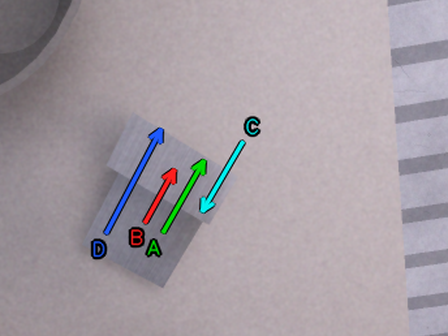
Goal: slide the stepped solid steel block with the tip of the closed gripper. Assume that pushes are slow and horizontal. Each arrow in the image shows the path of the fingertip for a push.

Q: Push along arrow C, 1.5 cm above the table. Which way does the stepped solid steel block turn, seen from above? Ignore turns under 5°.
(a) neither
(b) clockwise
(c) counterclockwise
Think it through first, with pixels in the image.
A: The push goes from [242, 142] to [202, 210].
In the image, it goes mostly down.
The center of mass is at [165, 190].
The push's line passes right of the center of mass.
Pushing down, right of the center of mass, turns it clockwise.
Answer: b
